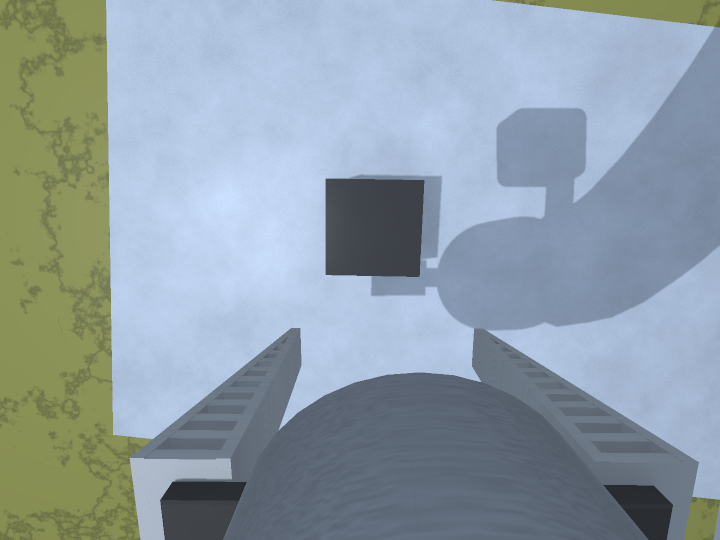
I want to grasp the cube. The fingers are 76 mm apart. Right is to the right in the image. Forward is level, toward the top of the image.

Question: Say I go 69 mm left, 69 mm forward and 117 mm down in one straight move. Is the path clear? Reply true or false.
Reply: false
